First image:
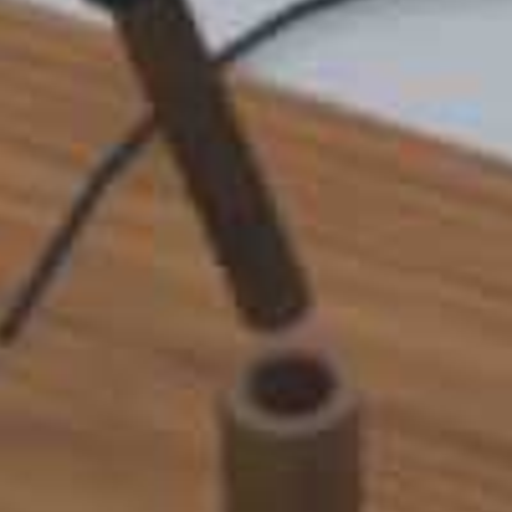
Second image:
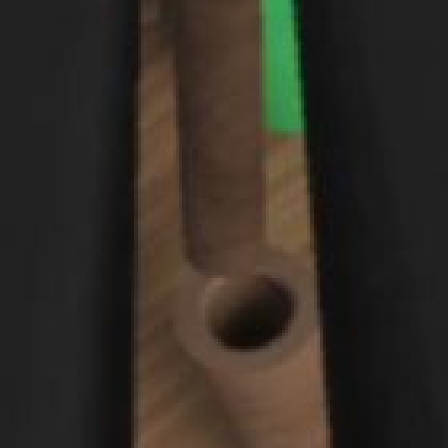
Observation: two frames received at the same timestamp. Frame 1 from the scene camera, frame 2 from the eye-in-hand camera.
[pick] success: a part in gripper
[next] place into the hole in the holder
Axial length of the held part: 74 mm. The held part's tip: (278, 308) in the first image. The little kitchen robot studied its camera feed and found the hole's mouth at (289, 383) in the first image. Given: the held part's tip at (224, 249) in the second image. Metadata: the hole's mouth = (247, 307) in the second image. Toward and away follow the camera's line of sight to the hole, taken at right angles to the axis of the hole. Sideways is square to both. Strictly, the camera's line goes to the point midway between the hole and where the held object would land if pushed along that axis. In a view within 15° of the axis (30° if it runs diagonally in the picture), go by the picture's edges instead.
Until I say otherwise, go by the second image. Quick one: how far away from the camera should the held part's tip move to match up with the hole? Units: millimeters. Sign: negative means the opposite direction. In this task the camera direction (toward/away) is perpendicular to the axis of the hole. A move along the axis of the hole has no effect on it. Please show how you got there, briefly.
The second image: tip at (224, 249), hole at (247, 307)
The first image: tip at (278, 308), hole at (289, 383)
Let g be the gap along the axis, d the offset away from the second image's camera, and s the offset to the right in the second image
s ≈ 0.3 mm
In the second image it looks 6.9 mm out along the axis: 0.47 g + 0.88 d = 6.9
In the first image it looks 8.7 mm out along the axis: 0.72 g - 0.46 d + 0.53 s = 8.7
Solving: g = 12.6 mm, d = 1.1 mm
Final answer: -1.1

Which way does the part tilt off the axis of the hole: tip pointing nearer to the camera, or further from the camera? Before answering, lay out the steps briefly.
Tip at (224, 249)
30 mm back along its center line: (217, 36)
If it were straight, that would be at (160, 97)
The difference has a component of 44.6 px further from the camera
At about 8.46 px/mm, that's 44.6 / 8.46 = 5.3 mm
Its back end leans asin(5.3 / 30) = 10° that way, so its tip points nearer to the camera
Final answer: nearer
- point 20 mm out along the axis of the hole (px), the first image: (285, 258)
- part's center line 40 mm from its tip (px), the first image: (165, 45)
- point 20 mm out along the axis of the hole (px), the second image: (211, 225)
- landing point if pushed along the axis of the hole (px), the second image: (246, 299)
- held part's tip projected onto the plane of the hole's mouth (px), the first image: (281, 386)
